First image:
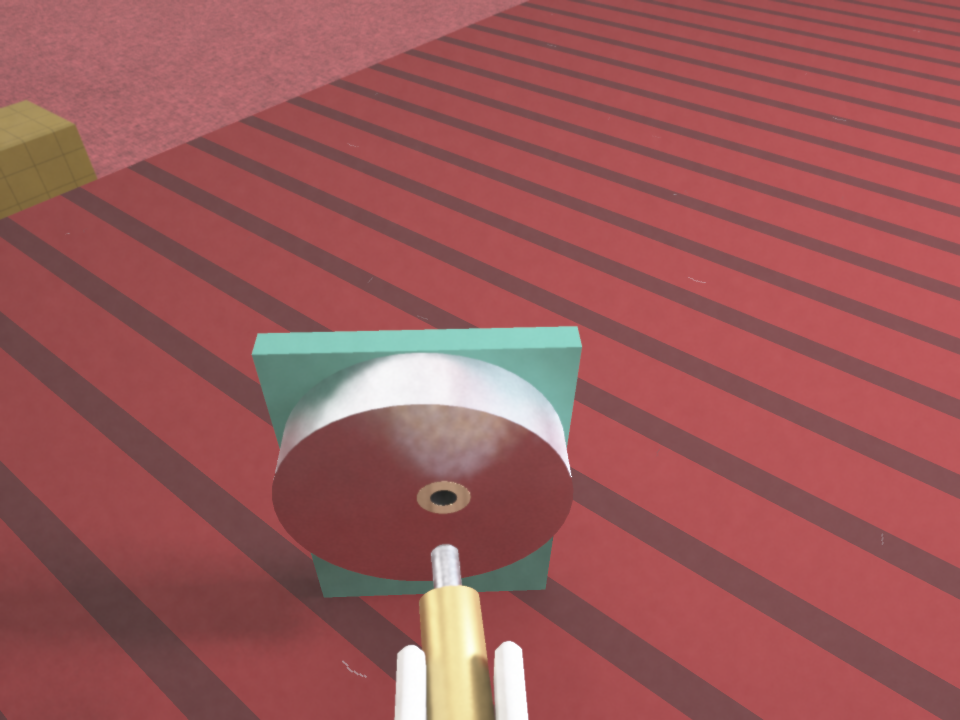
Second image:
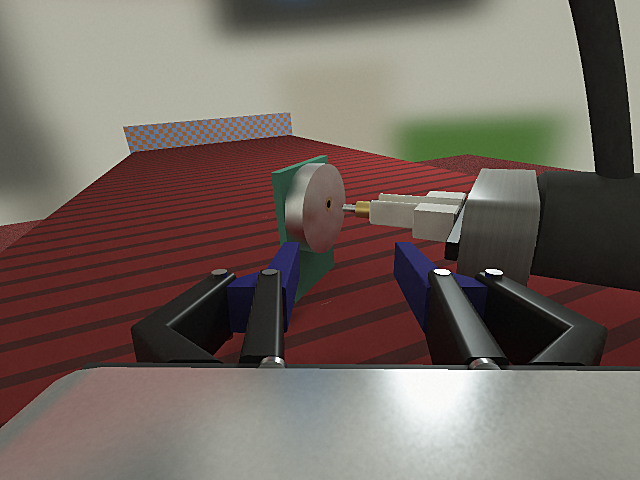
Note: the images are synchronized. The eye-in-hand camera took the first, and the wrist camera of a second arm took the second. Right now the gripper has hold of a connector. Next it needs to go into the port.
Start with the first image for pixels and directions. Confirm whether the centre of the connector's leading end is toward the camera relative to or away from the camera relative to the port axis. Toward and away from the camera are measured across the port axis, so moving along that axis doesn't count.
away
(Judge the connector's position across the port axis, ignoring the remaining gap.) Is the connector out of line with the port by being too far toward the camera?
No
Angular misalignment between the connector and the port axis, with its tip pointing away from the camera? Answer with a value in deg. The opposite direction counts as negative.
-1.1
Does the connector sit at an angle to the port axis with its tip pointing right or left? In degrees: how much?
left, 4.6 degrees
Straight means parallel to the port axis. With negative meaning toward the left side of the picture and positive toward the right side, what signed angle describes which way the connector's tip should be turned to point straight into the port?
+4.6°
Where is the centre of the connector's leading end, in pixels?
[444, 549]
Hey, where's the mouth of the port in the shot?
[443, 497]
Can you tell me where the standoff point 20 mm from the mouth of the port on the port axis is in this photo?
[444, 584]
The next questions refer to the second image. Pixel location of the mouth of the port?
[328, 204]
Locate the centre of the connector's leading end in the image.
[342, 207]
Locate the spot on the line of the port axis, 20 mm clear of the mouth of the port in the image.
[353, 206]
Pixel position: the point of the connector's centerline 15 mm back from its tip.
[362, 209]
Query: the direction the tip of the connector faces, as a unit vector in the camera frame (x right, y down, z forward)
[-0.91, -0.12, 0.40]
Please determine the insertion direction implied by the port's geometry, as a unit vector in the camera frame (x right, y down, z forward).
[-0.87, -0.13, 0.48]
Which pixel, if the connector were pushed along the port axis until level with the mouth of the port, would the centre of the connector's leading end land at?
[328, 206]
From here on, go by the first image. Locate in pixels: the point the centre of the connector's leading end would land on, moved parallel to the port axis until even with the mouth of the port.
[443, 502]
